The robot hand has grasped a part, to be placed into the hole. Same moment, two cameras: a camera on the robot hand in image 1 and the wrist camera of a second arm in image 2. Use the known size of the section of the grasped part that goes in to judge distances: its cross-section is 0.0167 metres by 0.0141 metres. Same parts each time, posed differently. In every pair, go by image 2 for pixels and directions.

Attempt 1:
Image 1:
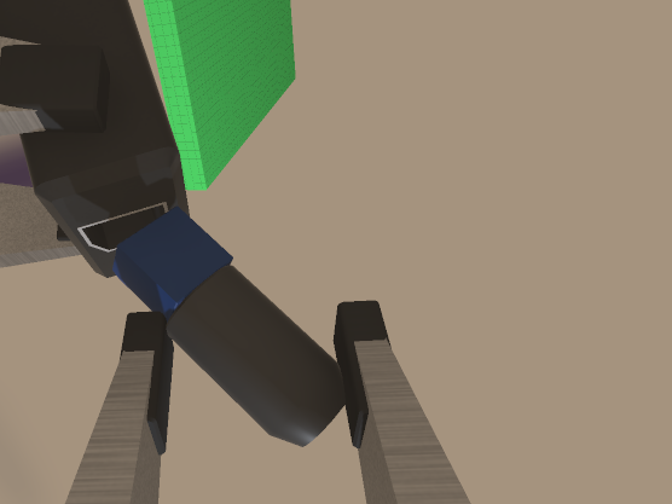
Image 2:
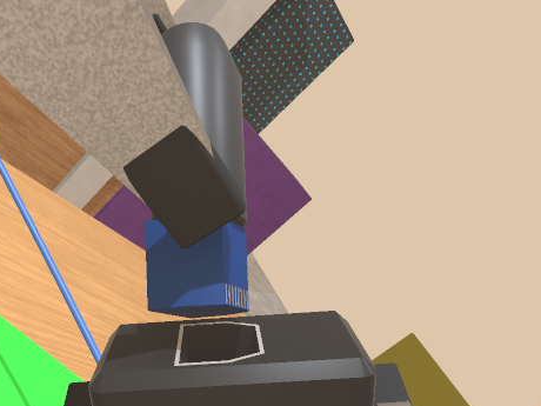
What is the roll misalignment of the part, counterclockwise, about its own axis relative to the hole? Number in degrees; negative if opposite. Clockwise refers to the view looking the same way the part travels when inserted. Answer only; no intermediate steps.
-23
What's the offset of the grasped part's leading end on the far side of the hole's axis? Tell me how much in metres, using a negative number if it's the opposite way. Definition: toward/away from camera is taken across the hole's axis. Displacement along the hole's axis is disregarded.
0.0021
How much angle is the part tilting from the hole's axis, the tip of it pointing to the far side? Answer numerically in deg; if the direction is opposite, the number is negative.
-28

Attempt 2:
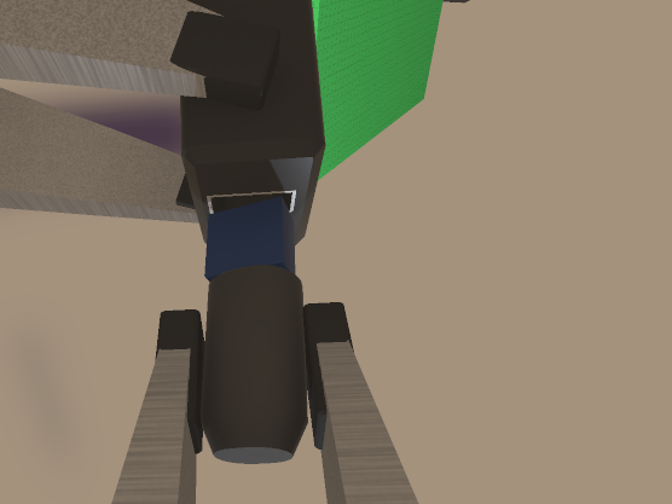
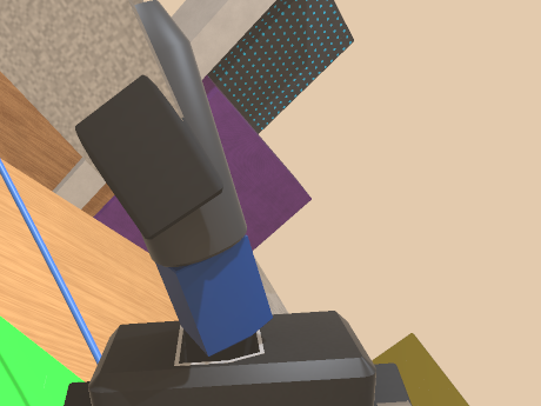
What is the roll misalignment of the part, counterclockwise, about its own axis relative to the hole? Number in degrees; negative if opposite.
20
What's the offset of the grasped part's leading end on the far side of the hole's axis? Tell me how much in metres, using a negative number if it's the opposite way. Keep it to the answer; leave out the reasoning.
0.0008
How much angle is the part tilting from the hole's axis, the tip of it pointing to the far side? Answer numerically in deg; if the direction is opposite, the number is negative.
3

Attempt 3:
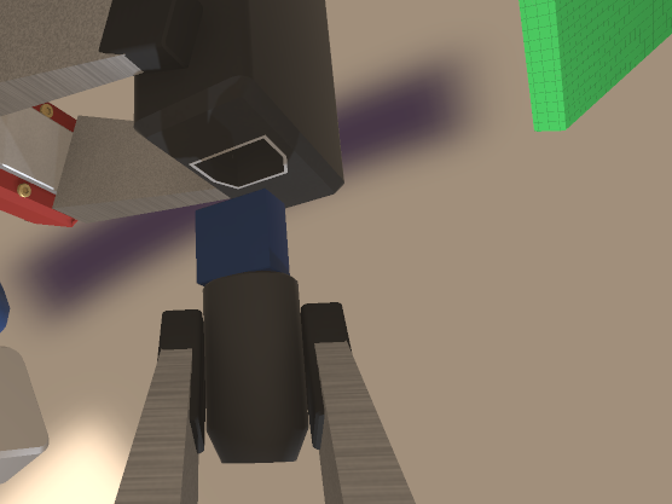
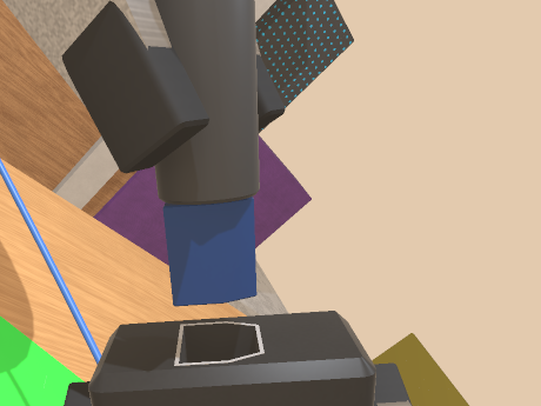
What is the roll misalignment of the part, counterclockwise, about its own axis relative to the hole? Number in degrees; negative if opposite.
0
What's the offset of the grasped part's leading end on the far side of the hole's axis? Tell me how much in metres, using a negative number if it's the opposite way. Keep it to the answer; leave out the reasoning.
-0.0002
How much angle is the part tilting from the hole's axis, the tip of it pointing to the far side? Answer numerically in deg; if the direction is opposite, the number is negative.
0

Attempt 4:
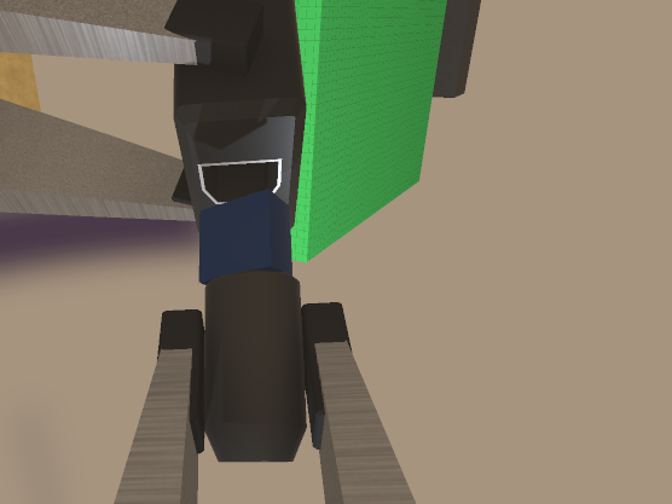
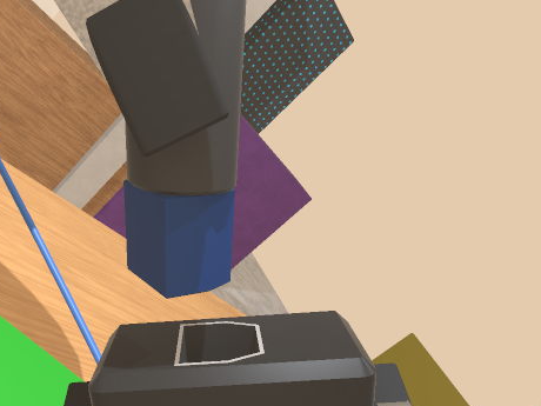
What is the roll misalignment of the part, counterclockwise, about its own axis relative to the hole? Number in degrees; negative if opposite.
30
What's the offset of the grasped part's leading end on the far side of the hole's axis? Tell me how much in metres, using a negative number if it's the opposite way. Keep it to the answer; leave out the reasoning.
0.0022
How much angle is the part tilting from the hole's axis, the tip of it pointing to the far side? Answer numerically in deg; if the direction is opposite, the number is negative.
2

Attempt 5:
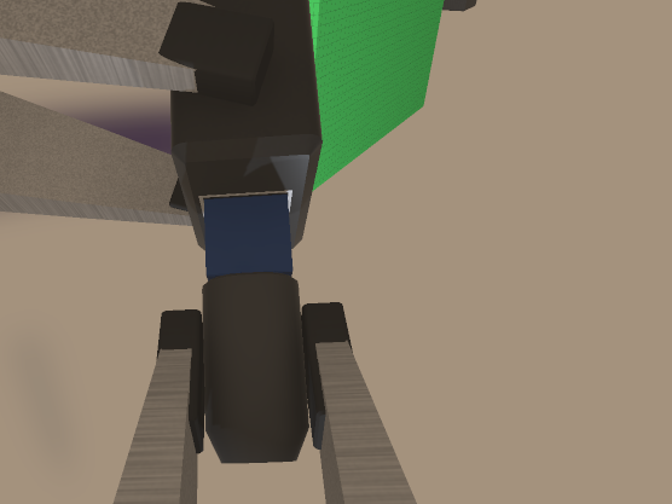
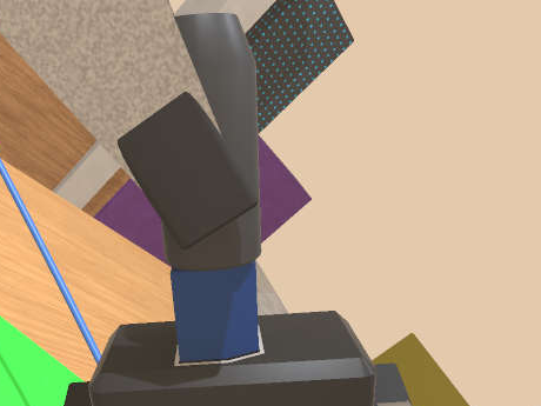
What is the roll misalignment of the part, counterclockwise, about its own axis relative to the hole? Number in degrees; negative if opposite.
0
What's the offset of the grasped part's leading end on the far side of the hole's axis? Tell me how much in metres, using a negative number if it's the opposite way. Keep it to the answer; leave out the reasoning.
0.0000
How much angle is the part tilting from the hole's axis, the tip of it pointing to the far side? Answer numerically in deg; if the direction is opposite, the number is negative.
0
